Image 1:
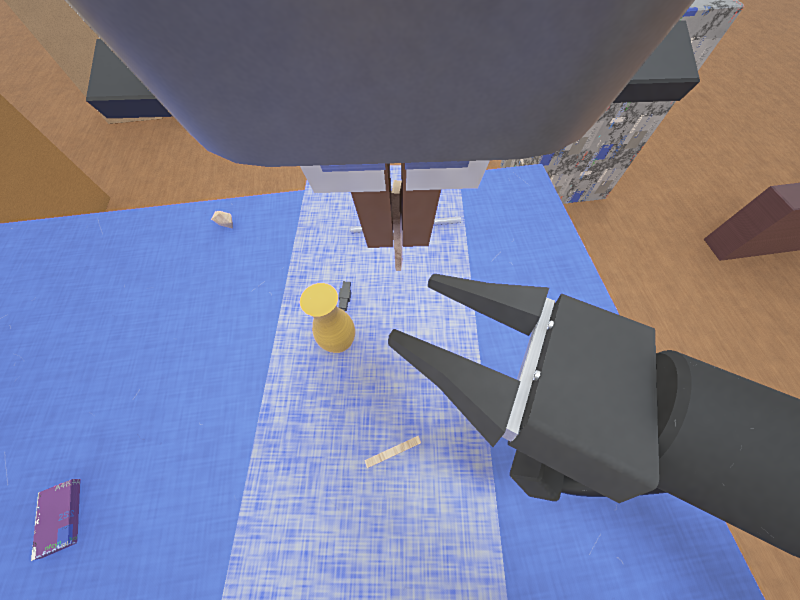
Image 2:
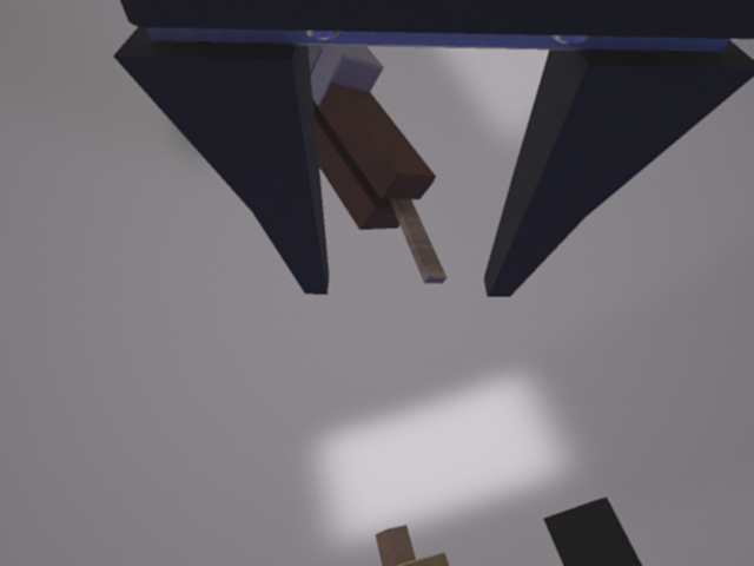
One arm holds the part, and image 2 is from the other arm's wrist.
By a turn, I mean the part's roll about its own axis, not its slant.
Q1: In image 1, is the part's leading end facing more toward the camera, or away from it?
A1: Away
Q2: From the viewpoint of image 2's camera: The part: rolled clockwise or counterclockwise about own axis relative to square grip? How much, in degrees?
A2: 8.7° counterclockwise
